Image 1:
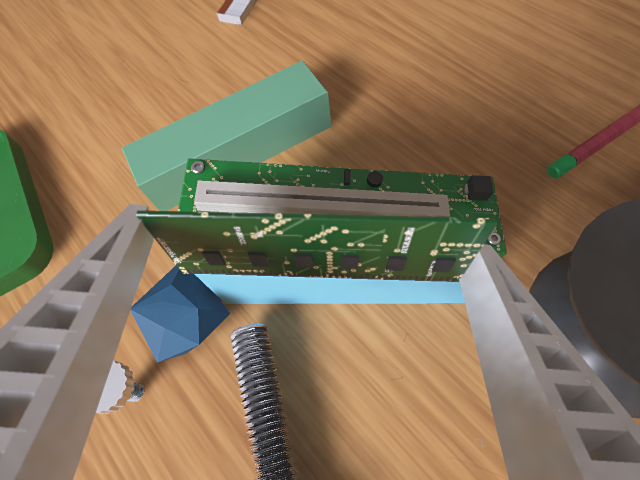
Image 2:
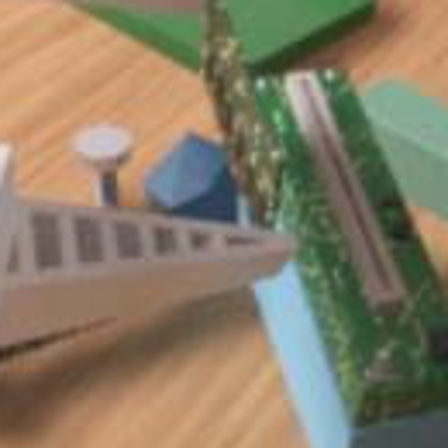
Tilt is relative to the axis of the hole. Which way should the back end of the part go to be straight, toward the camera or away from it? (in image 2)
Toward the camera, by 7°.

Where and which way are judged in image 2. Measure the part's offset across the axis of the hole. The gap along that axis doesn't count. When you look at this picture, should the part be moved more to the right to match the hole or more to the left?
right

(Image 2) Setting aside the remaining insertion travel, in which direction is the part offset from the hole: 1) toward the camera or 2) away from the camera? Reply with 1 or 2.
1

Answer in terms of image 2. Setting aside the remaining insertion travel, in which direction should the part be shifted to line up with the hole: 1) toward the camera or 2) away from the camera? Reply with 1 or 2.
2

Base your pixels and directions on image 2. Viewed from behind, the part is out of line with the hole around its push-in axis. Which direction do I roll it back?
Counterclockwise

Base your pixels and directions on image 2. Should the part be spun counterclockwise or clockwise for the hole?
Counterclockwise

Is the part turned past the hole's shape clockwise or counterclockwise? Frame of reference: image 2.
clockwise
